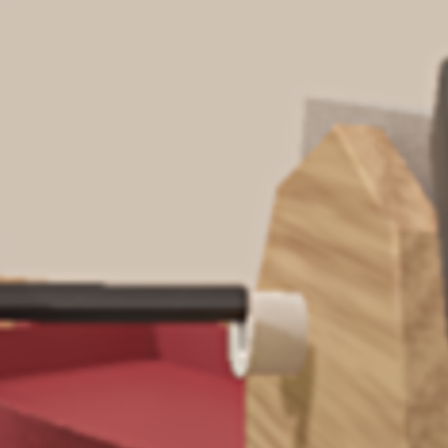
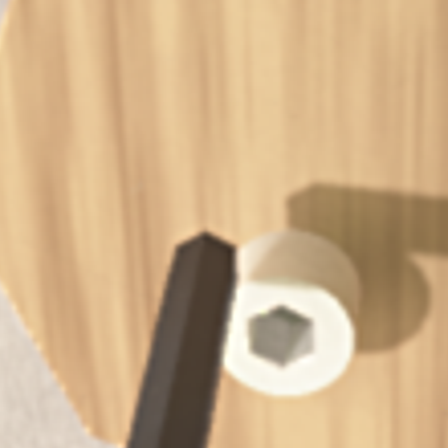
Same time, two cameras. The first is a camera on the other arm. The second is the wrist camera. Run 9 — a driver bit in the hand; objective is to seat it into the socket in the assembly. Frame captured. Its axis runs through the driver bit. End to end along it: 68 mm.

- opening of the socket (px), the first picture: (241, 333)
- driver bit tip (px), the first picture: (246, 304)
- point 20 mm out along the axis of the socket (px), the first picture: (115, 328)
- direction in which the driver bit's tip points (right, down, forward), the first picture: [0.97, 0.04, 0.26]
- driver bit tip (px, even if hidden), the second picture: (207, 259)
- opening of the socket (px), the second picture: (282, 337)
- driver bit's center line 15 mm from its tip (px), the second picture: (188, 348)
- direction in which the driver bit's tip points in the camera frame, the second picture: [0.02, -0.66, 0.75]
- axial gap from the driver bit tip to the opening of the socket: 2.0 mm
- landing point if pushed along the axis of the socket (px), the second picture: (211, 248)
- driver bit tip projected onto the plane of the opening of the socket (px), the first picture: (259, 304)

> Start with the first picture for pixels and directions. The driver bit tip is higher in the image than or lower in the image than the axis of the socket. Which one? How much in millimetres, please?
4.6 mm higher

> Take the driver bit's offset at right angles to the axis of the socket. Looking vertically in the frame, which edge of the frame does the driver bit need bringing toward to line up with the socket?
The bottom edge

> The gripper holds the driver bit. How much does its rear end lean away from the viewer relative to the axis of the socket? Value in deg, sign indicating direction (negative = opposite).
+0.4

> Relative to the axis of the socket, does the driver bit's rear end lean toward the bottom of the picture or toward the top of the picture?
down

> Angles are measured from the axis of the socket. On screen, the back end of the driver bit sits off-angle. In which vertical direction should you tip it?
Up

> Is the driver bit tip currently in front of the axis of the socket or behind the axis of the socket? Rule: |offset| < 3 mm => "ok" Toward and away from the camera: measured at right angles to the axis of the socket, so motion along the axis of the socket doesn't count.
in front
